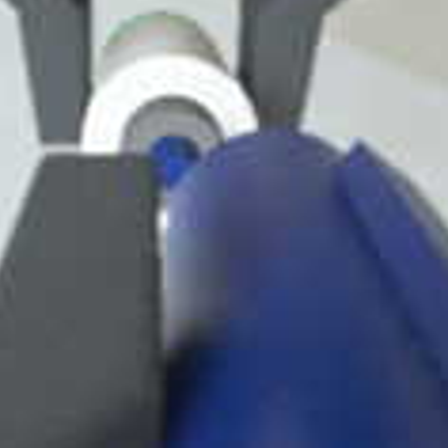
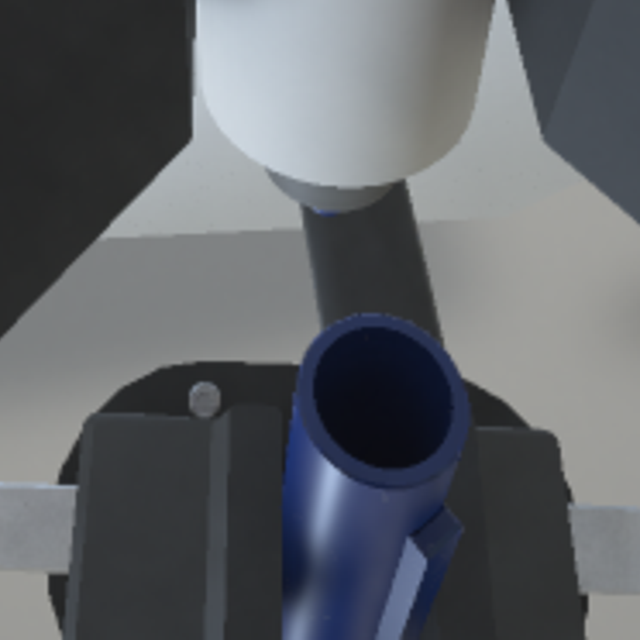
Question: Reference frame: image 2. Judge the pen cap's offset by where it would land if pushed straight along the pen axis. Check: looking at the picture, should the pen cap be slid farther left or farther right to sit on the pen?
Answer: Farther left
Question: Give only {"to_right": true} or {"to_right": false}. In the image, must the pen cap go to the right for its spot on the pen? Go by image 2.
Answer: {"to_right": false}
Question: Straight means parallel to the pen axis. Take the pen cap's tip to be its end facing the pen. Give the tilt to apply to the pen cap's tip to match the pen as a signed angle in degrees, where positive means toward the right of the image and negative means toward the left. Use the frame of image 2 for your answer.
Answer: -2.1°
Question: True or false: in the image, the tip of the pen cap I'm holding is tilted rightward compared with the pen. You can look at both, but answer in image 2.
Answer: True
